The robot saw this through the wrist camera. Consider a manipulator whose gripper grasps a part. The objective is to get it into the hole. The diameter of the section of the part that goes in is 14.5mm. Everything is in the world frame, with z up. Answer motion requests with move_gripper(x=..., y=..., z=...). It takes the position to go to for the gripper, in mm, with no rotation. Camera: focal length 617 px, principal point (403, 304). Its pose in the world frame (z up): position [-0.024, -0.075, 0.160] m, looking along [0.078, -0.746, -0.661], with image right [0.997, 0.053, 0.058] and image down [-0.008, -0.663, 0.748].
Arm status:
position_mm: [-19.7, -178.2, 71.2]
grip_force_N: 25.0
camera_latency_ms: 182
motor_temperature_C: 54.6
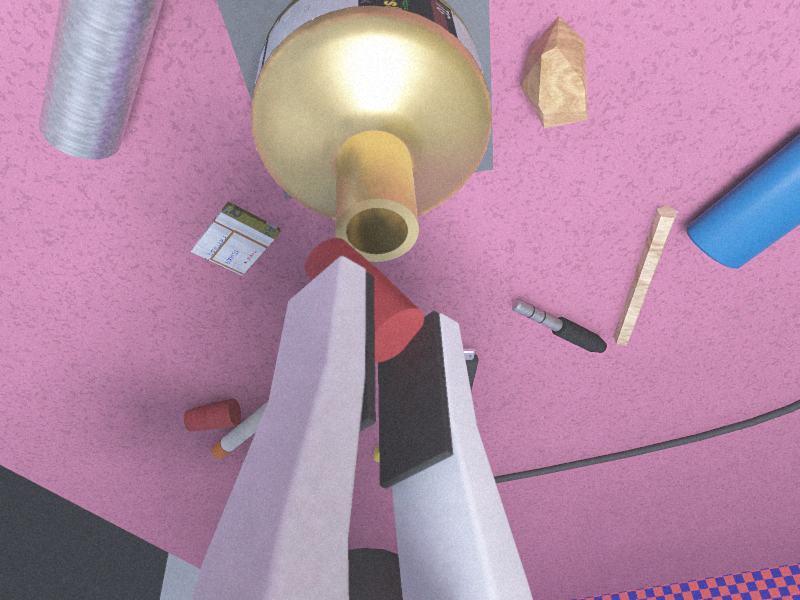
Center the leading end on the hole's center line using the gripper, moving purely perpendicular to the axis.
move_gripper(x=-7.6, y=-178.1, z=71.2)
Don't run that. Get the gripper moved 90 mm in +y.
move_gripper(x=-19.7, y=-88.2, z=71.2)
